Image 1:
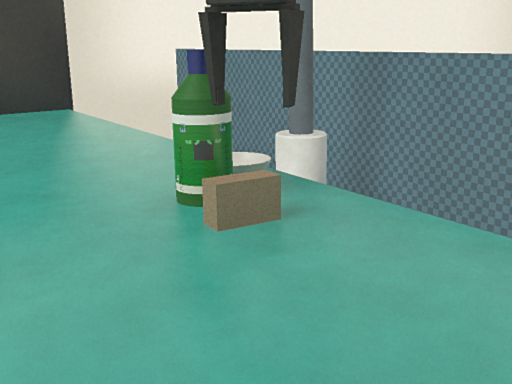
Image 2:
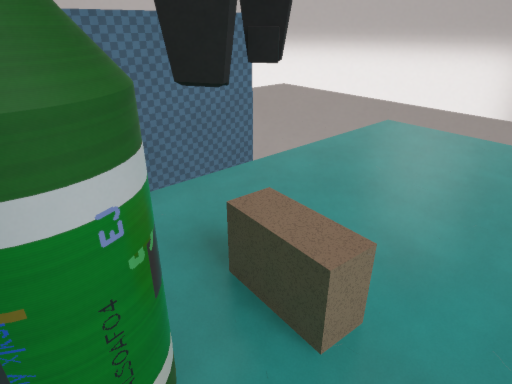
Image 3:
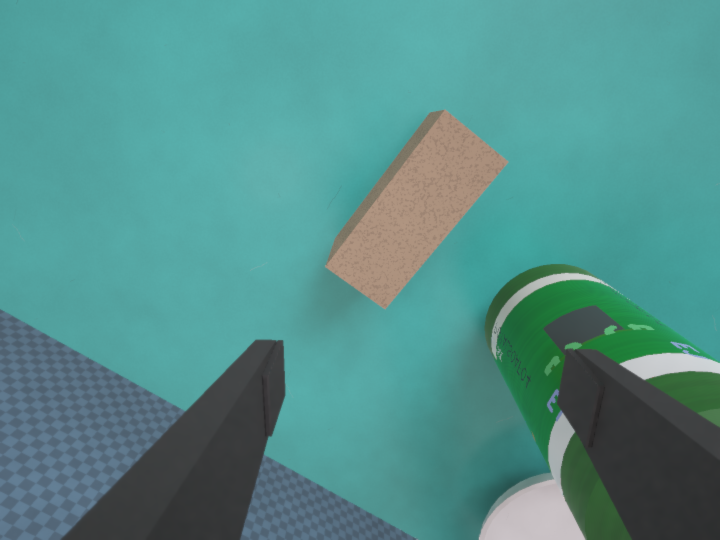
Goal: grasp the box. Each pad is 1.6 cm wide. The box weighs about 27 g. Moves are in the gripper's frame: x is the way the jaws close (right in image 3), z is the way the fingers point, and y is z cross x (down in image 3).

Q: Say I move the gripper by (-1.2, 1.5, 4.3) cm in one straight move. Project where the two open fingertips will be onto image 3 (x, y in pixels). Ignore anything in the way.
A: (275, 343) and (473, 348)

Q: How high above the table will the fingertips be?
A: 7.3 cm

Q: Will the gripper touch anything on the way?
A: No
